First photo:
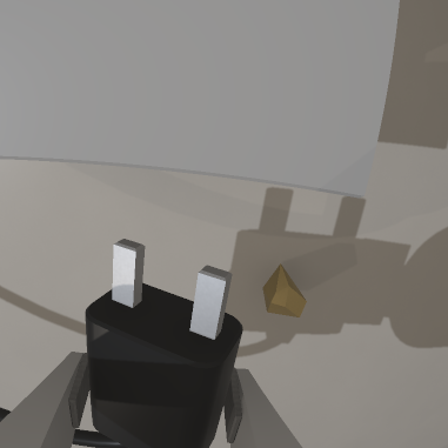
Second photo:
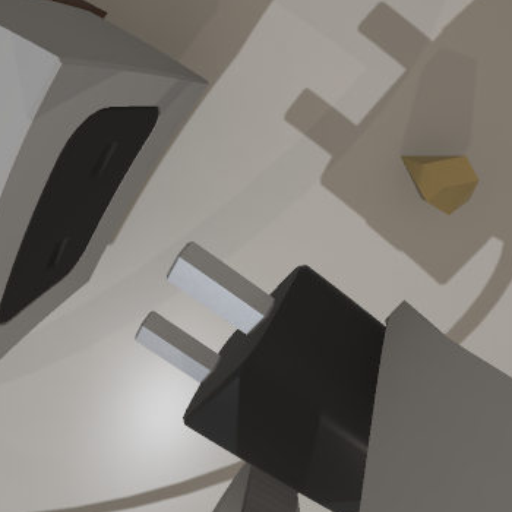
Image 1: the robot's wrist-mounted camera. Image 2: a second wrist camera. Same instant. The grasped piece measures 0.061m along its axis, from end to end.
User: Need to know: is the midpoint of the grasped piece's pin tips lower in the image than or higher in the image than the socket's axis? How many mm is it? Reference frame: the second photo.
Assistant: lower, 4.5 mm

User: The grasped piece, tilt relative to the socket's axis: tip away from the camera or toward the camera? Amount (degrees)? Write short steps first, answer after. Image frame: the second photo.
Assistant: Tip at (157, 295)
30 mm back along its center line: (295, 389)
If it were straight, that would be at (295, 389)
The difference has a component of 0.0 px away from the camera
At about 1.53 px/mm, that's 0.0 / 1.53 = 0.0 mm
Its rear end leans asin(0.0 / 30) = 0° that way
So: 0°

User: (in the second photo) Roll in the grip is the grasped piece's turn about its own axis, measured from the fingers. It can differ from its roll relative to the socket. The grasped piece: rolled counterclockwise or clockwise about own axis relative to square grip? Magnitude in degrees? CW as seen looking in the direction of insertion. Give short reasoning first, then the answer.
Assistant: Across its tip, its midline runs from (151, 303) to (163, 287)
Square in the fingers, that would run from (153, 299) to (161, 290)
So it's rolled about 26° counterclockwise
So: counterclockwise, 26°

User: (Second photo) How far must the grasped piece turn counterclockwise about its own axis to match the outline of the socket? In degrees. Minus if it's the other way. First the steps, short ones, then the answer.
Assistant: Across its tip, its midline runs from (151, 303) to (163, 287)
Matched to the socket, that would run from (153, 299) to (161, 290)
So it's rolled about 26° counterclockwise
So: -26

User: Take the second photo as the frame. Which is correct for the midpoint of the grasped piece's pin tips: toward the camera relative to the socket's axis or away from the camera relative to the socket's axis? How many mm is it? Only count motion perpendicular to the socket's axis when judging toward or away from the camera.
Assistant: toward, 8.6 mm

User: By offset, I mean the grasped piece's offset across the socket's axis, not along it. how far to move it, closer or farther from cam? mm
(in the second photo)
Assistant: farther, 8.6 mm
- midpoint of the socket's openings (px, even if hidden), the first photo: (182, 142)
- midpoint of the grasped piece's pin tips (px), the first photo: (170, 256)
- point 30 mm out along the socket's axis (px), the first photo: (169, 261)
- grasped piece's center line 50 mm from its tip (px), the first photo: (155, 406)
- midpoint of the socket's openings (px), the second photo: (77, 209)
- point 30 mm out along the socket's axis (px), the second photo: (200, 294)
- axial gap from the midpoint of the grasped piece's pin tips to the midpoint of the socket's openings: 23.9 mm
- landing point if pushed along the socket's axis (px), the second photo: (50, 222)
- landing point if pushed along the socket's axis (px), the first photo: (182, 149)
